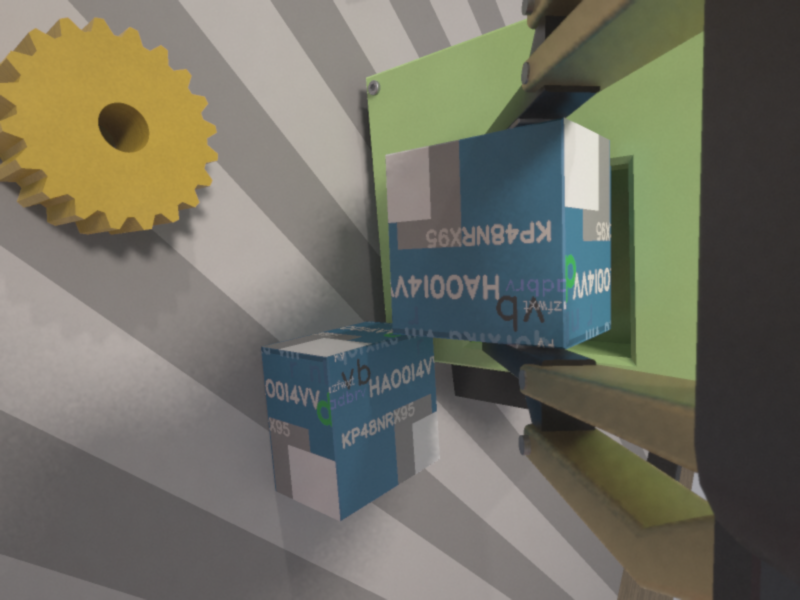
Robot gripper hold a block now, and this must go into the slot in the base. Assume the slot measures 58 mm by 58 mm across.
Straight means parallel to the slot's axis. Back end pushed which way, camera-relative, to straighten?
Away from the camera.
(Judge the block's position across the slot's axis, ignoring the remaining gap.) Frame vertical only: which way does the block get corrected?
Toward the bottom
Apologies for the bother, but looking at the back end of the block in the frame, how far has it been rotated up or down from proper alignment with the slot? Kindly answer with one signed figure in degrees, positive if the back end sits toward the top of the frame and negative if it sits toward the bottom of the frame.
+3.1°
